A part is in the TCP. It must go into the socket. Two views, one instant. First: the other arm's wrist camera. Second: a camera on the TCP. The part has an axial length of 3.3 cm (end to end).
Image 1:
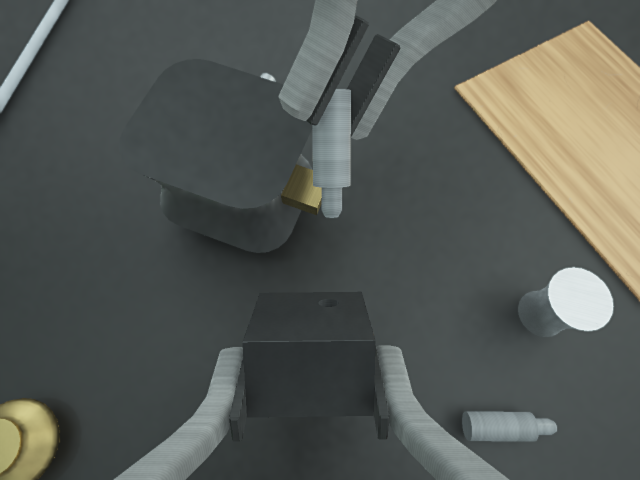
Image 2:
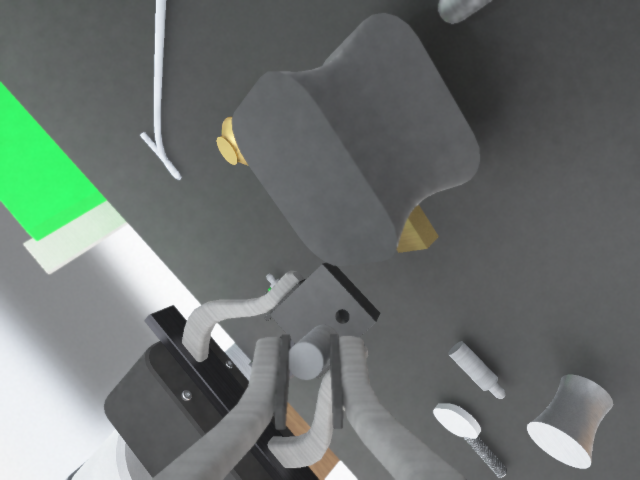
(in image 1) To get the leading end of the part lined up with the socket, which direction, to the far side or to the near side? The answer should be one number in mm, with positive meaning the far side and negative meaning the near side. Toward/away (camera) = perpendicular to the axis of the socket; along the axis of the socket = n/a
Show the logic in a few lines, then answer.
Image 1: tip at [331, 216], socket at [328, 302]
Image 2: tip at [329, 334], socket at [342, 316]
Let g be the gap along the axis, d the offset away from image 1's camera, and s the offset to the right in image 1
s ≈ 1.0 mm
In image 1 it looks 23.4 mm out along the axis: 0.92 g + 0.39 d = 23.4
In image 2 it looks 7.4 mm out along the axis: 0.25 g - 0.96 d + 0.09 s = 7.4
Solving: g = 25.8 mm, d = -0.9 mm
Answer: 0.9
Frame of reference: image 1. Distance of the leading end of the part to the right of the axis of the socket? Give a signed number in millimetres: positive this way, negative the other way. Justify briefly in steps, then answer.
Tip at [331, 216], socket at [328, 302]
Gap along the axis ≈ 25.8 mm
Pushed straight in, it lands at [331, 304]
Its miss has a component of 3.4 px right
Scale that way ≈ 3.45 px/mm
Offset = 3.4 / 3.45 = 1.0 mm
Answer: 1.0
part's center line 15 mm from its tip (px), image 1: [331, 160]
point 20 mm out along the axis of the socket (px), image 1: [328, 236]
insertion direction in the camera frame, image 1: [0.01, 0.97, 0.25]
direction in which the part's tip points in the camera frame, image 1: [0.01, 0.97, 0.25]
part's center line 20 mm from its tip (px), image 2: [315, 349]
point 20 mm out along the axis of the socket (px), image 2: [332, 326]
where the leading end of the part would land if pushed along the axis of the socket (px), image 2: [342, 319]
